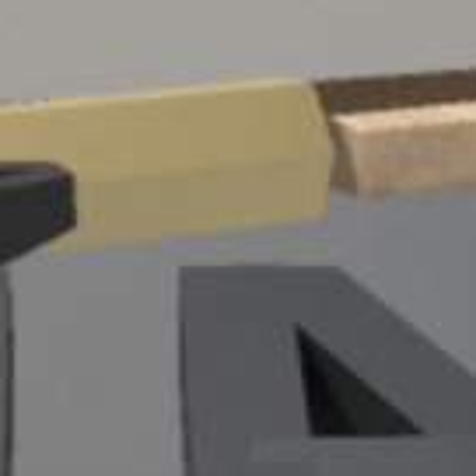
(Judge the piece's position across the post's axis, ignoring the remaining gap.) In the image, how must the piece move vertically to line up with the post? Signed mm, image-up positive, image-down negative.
-1 mm
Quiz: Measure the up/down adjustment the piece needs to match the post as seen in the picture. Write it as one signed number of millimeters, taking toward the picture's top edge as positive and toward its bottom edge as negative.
-1 mm
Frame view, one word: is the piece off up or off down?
up
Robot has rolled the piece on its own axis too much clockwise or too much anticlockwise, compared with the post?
anticlockwise
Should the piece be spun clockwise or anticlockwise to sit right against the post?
clockwise
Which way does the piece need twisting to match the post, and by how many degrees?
Clockwise, 5°
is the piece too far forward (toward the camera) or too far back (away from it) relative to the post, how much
too far back, 2 mm
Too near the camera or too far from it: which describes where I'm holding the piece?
Too far from it.
